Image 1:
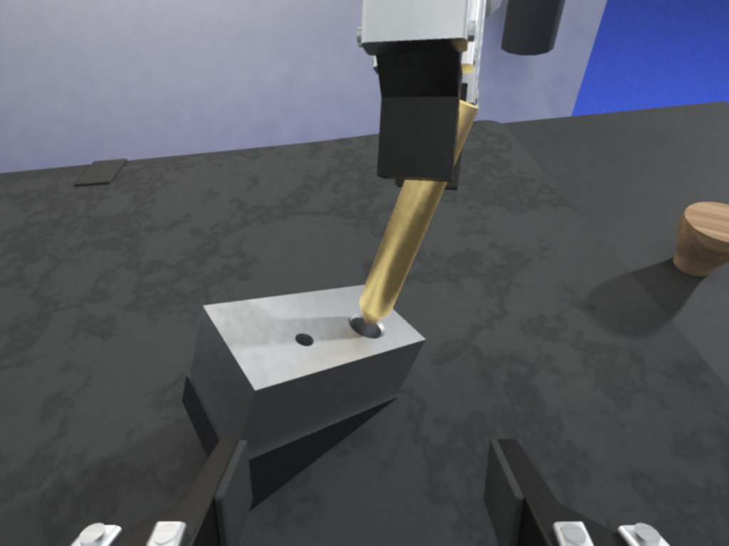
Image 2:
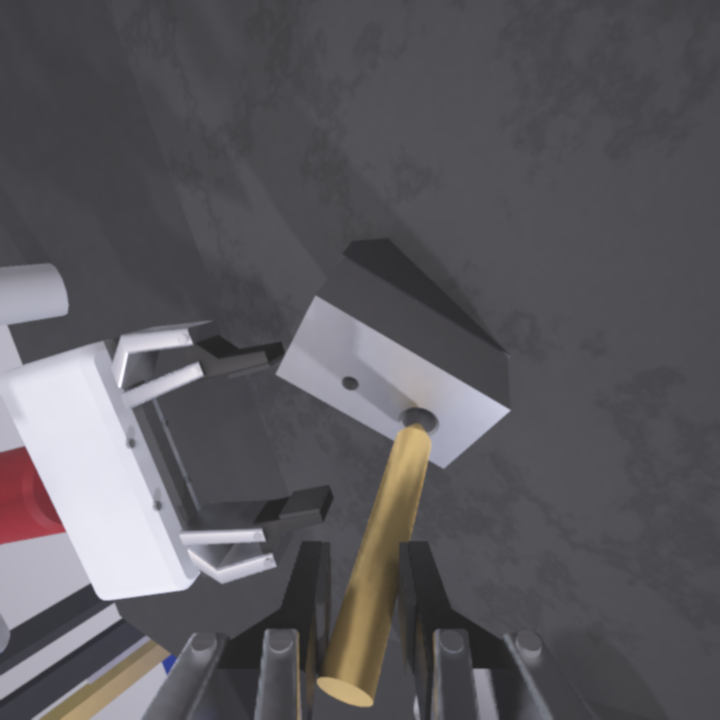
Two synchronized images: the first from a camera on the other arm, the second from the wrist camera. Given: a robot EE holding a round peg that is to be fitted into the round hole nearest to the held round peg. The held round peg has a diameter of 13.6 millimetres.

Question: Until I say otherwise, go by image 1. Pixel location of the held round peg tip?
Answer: (368, 321)

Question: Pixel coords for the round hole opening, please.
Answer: (366, 325)

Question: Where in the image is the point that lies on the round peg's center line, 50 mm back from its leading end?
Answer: (412, 214)

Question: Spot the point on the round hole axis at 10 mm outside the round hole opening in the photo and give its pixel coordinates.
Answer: (374, 306)

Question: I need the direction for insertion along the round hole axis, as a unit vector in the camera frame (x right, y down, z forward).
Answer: [-0.33, 0.84, 0.44]

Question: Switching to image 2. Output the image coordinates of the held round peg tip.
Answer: (417, 426)

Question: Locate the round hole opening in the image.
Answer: (418, 422)

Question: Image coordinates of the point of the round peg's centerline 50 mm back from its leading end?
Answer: (386, 540)

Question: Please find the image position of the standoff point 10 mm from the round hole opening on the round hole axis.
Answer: (414, 440)

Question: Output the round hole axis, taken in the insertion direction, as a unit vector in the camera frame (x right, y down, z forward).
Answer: [0.24, -0.58, 0.78]

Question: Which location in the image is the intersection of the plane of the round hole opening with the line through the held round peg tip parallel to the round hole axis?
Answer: (418, 422)

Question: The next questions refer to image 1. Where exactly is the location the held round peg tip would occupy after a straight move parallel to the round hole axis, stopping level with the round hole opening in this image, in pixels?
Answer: (367, 325)

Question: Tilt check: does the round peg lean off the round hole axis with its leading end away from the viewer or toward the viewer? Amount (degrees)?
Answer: Away, 3°

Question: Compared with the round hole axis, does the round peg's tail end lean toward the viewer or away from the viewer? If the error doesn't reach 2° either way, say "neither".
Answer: Toward

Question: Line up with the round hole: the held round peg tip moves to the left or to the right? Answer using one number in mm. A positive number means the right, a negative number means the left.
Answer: 0
